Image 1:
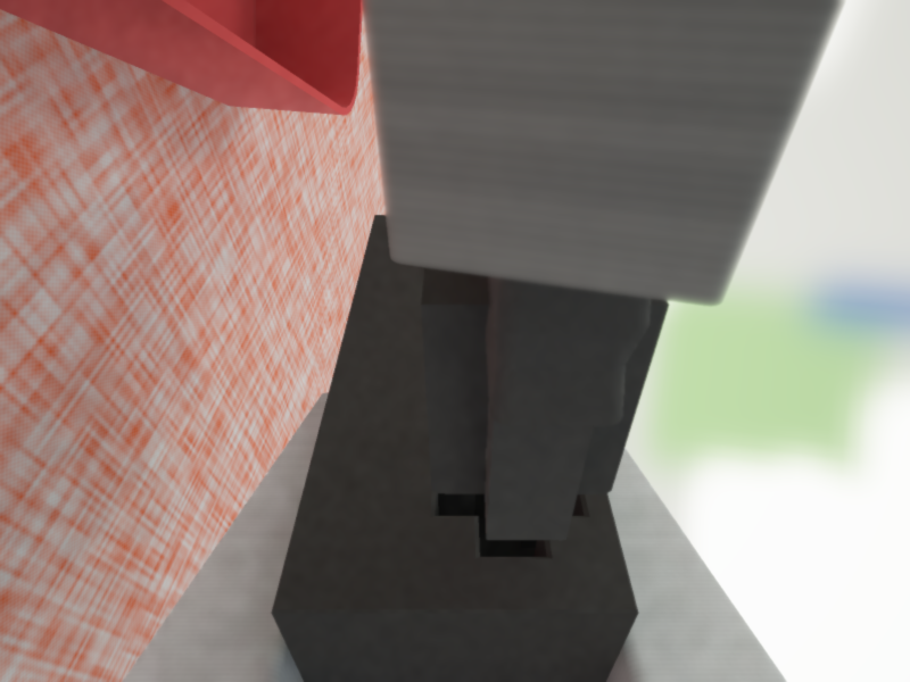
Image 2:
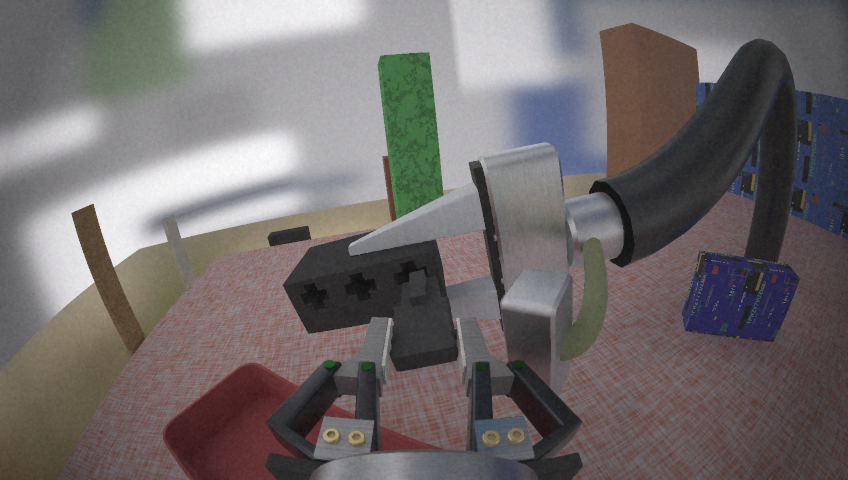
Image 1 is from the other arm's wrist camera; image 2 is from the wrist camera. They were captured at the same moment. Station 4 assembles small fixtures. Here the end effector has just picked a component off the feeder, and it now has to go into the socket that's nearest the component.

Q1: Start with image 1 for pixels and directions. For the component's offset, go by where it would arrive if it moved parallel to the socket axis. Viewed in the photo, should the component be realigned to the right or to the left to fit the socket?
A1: Left
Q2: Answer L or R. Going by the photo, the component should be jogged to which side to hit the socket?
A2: L
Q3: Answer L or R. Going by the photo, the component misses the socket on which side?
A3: R
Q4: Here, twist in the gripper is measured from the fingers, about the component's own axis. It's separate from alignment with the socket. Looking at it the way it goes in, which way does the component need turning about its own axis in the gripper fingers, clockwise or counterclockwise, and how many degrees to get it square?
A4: 13.9° clockwise
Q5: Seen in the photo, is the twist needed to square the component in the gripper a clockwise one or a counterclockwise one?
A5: It's a clockwise twist.
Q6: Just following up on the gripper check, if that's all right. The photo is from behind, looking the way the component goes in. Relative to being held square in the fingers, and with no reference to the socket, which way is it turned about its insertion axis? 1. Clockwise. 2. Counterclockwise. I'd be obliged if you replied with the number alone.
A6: 2
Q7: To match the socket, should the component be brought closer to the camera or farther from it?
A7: Farther
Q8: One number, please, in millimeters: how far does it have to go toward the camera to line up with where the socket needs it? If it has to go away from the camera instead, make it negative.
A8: -6.3 mm
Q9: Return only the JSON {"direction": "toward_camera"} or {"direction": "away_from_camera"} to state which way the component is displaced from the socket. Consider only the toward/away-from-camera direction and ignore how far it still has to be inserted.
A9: {"direction": "toward_camera"}
